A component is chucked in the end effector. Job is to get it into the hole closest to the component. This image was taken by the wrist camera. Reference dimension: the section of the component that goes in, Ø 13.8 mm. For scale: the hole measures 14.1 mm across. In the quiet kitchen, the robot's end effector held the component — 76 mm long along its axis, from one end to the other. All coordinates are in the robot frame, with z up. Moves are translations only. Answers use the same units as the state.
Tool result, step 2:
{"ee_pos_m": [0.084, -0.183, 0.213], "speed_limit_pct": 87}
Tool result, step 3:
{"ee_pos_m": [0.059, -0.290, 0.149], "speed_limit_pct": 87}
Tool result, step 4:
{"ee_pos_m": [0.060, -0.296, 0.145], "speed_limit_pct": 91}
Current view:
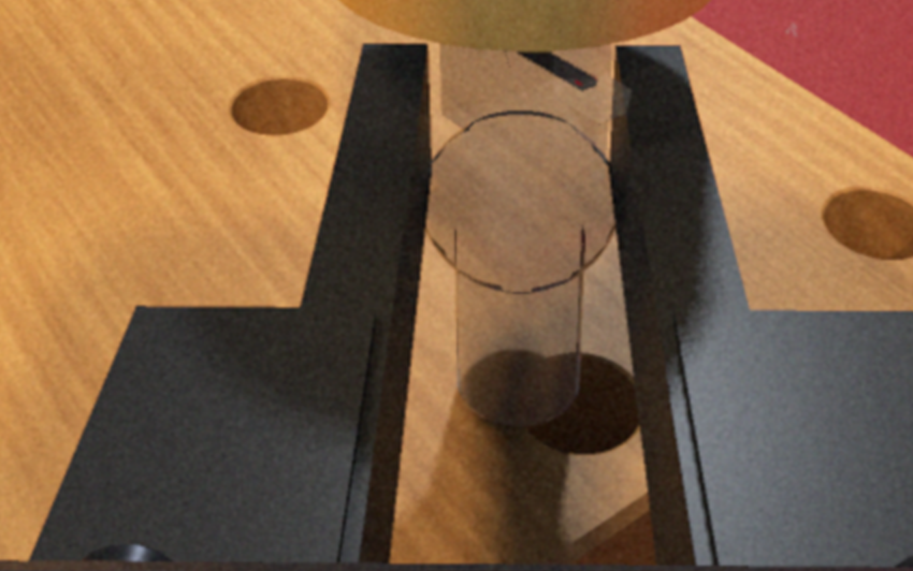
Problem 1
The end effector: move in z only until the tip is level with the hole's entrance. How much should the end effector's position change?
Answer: [0.000, 0.000, -0.001]
